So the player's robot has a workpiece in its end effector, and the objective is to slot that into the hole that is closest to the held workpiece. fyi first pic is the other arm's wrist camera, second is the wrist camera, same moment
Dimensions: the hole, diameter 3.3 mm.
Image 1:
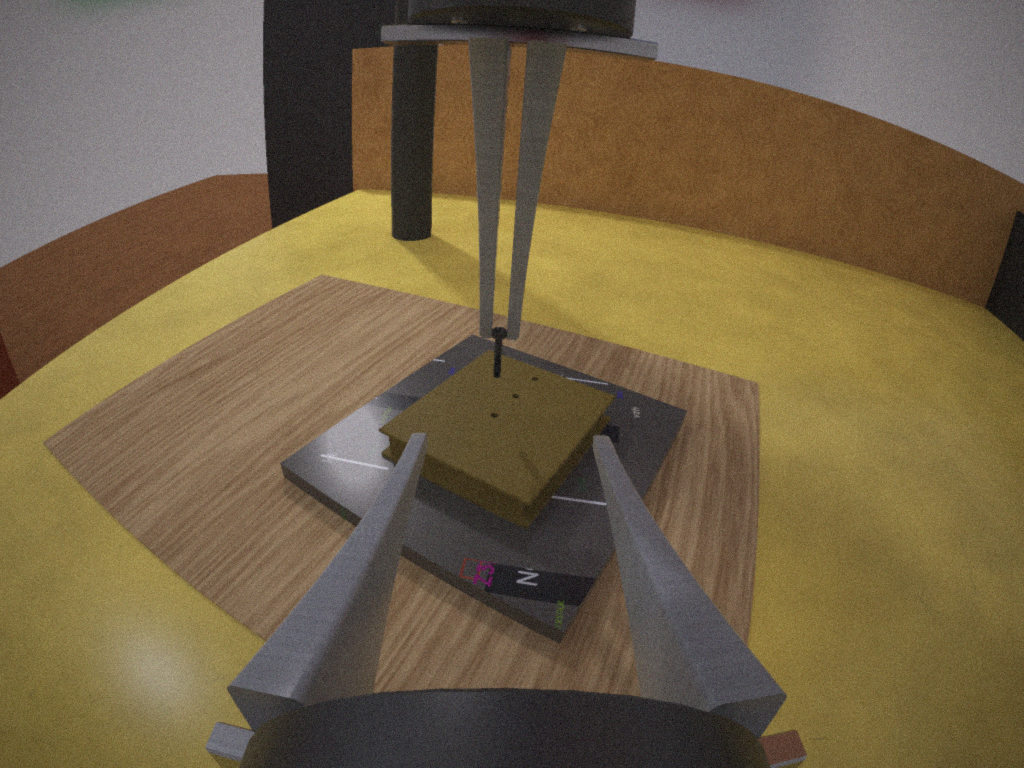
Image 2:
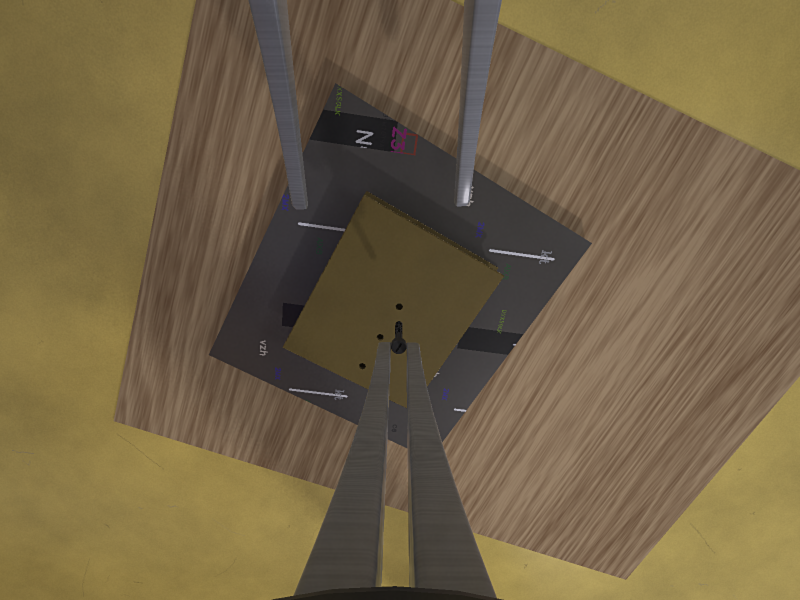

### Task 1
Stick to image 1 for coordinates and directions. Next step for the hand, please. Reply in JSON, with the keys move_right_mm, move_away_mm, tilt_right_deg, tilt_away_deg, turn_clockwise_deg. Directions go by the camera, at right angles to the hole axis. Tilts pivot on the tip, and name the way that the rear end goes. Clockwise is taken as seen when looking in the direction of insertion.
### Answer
{"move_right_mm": 0.0, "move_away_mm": 0.0, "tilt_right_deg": 0, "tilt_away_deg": 0, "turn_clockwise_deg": 0}
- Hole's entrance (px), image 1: (494,415)
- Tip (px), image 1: (496,376)
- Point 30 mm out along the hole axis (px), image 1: (498,353)
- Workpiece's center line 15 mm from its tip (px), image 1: (498,343)
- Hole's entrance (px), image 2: (399,306)
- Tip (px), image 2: (398,324)
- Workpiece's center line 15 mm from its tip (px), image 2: (398,340)
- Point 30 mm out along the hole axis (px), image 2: (398,335)
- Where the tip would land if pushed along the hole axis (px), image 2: (399,306)
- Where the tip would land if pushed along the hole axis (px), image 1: (494,415)
